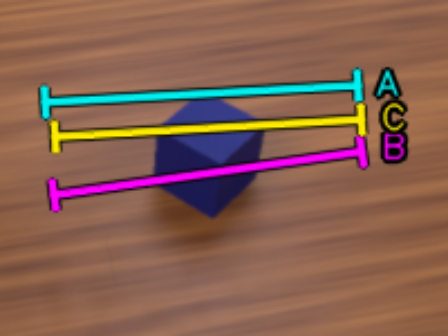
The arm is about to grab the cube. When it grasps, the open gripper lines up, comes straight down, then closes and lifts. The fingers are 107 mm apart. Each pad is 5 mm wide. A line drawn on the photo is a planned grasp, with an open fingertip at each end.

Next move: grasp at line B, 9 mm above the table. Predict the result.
It's held firmly, and lifts cleanly.
